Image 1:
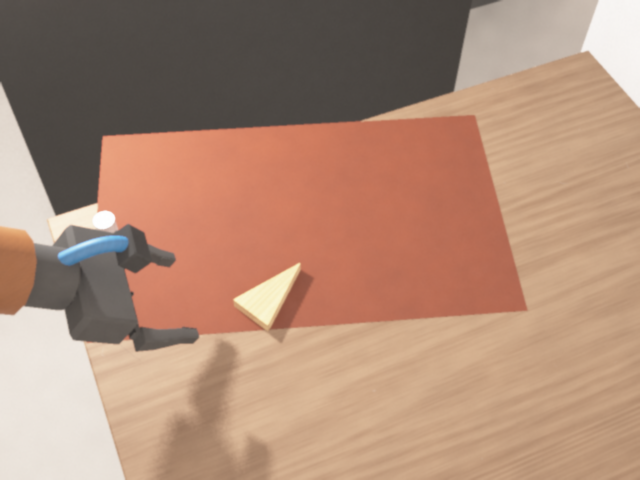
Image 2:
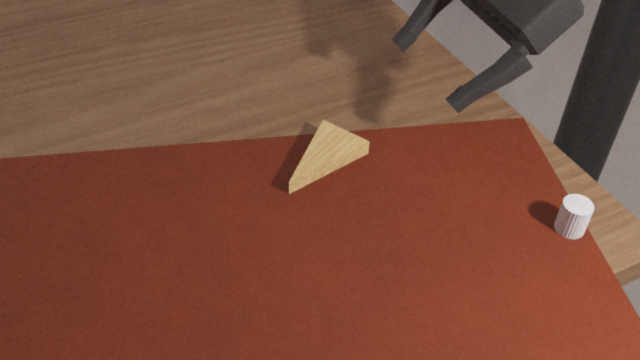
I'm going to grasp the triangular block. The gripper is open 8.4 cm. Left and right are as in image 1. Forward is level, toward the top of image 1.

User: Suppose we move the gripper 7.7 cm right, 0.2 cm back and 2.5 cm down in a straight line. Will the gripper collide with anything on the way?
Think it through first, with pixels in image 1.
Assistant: Path of the gripper's tip: (183, 297) to (260, 311)
Height above the table: 6.4 cm to 3.9 cm
Nothing is in the way.
Answer: No
